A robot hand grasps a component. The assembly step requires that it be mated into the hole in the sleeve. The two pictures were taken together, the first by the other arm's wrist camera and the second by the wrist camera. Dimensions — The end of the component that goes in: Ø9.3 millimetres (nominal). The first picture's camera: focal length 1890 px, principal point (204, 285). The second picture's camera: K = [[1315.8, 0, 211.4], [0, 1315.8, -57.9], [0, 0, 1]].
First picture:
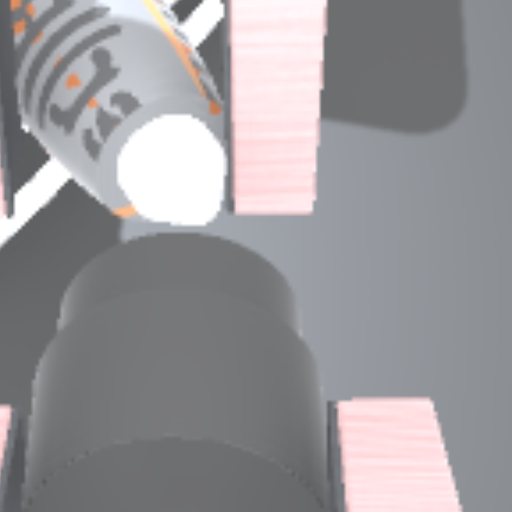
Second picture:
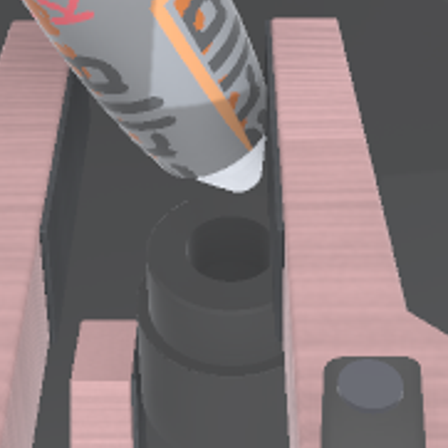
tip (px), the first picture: (200, 207)
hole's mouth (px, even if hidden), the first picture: (180, 321)
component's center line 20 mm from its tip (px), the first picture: (111, 85)
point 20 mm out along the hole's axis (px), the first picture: (183, 170)
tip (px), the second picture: (244, 178)
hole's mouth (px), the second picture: (231, 248)
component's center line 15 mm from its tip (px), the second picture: (183, 81)
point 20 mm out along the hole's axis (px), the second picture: (229, 113)
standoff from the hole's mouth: 12 mm
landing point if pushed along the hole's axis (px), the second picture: (245, 259)
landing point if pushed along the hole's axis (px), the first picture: (199, 303)
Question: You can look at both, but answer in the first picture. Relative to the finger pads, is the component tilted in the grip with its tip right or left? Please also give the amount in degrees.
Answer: right, 25°
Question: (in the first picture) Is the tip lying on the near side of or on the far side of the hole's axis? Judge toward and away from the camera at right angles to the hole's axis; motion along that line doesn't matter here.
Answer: near side
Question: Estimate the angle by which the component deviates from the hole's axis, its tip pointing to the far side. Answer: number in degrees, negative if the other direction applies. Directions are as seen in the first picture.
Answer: -1
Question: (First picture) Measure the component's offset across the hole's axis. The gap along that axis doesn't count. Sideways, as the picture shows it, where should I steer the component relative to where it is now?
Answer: Further left
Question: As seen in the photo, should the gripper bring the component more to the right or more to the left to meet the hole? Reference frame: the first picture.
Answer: It should bring it more to the left.
